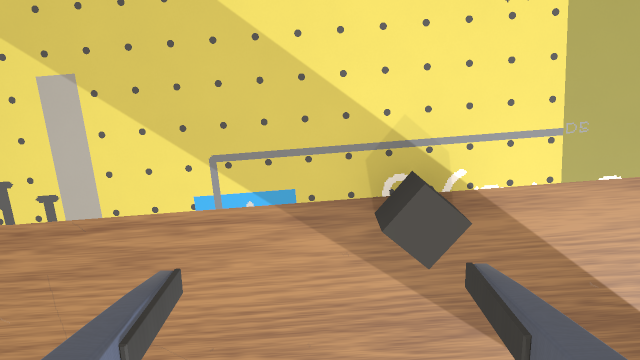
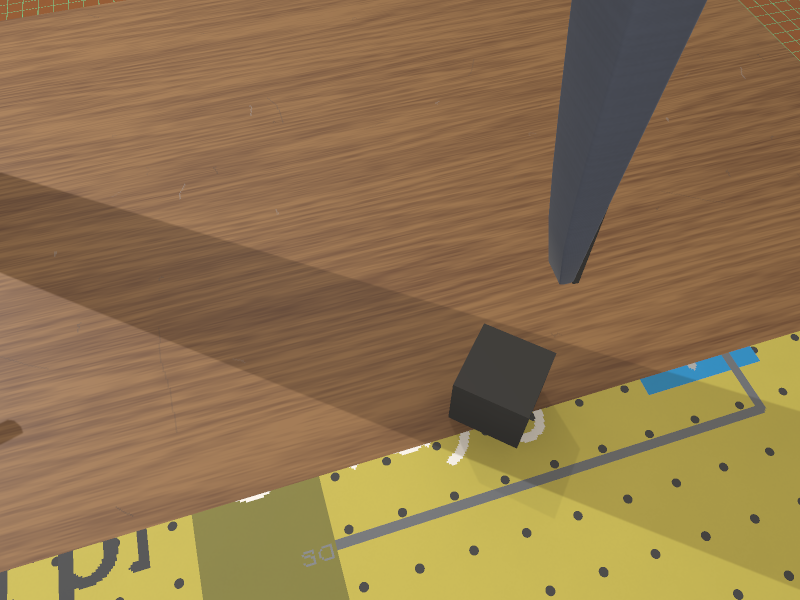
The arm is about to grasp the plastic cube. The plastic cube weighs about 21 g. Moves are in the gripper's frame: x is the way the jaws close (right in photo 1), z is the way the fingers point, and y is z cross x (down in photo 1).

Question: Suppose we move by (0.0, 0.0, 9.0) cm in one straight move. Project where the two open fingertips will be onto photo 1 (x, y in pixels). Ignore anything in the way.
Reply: (236, 198) and (407, 195)

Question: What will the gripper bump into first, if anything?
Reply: The plastic cube
